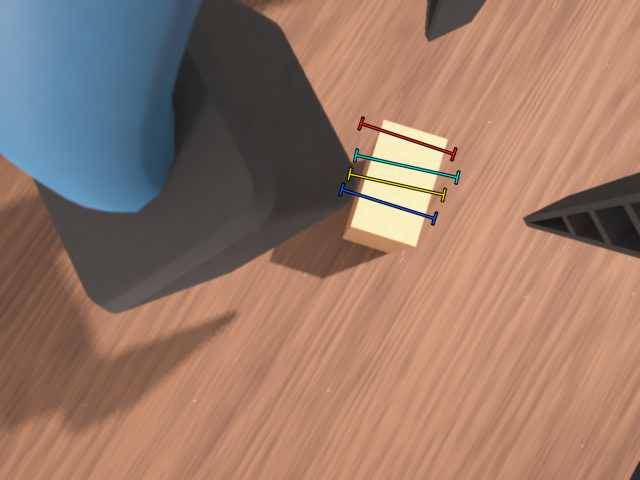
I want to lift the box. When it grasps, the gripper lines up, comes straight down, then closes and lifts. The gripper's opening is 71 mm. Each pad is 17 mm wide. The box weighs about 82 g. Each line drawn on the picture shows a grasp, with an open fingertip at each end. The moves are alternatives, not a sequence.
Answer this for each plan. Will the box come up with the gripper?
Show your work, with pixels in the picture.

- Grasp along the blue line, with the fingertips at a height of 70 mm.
Open fingertips: (341, 189) and (434, 218)
Way in: clear.
The fingers overlap it by 27 mm from their tips.
Width at the pads: 44 mm
Once gripped, the pads press on it head-on.
Weight: about 82 g
Center of mass: (387, 196), 10 mm horizontally from the middle of where it's gripped
The pads can hold that.
Answer: Yes

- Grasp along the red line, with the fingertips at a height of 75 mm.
Open fingertips: (361, 123) and (453, 154)
Way in: clear.
The fingers overlap it by 22 mm from their tips.
Width at the pads: 44 mm
Once gripped, the pads press on it head-on.
Weight: about 82 g
Center of mass: (387, 196), 36 mm horizontally from the middle of where it's gripped
The pads can hold that.
Answer: Yes
